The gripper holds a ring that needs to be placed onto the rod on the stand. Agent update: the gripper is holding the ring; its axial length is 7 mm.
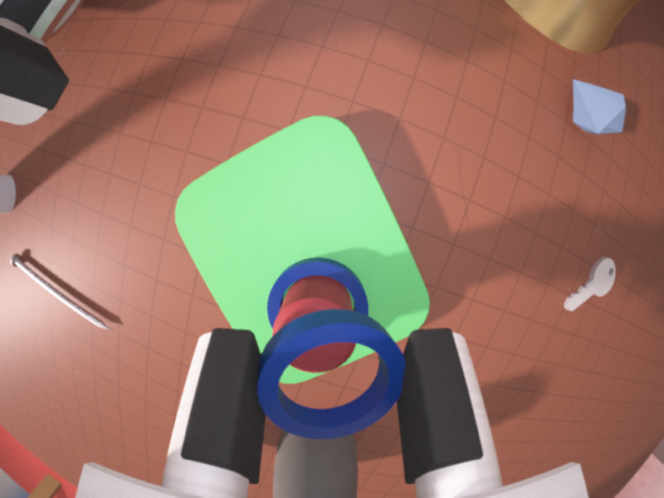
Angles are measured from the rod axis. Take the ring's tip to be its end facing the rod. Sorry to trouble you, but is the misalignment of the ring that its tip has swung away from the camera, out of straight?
No
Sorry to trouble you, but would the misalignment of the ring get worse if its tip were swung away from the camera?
No
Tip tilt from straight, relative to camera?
3° toward the camera.
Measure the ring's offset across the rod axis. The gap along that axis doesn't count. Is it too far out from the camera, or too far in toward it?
Too far out from the camera, 2.5 mm.
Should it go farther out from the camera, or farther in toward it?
Farther in toward the camera, 2.5 mm.
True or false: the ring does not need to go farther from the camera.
True
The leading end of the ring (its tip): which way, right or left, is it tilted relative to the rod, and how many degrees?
Left, 11°
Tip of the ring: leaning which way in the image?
Left
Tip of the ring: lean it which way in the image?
Right
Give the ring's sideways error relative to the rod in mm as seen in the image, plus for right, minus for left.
+4.0 mm
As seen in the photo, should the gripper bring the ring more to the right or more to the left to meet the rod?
It should bring it more to the left.
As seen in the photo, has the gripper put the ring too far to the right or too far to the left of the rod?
It has put it too far to the right.
